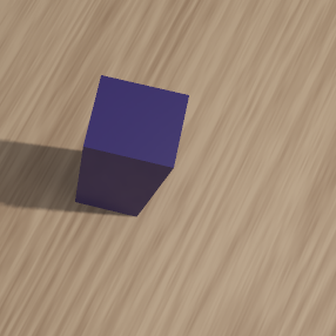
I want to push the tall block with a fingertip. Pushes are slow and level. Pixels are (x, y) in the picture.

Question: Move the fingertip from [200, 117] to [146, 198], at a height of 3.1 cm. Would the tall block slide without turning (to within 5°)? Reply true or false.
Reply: false
